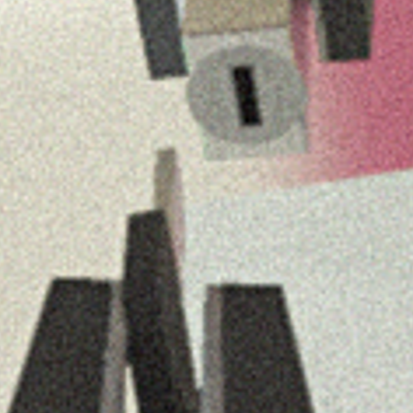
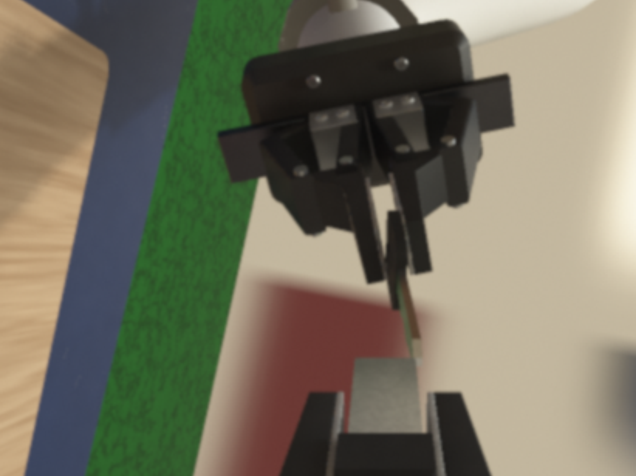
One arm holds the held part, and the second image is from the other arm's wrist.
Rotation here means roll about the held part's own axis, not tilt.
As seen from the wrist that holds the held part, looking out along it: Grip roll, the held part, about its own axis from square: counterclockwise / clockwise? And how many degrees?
counterclockwise, 11.4 degrees
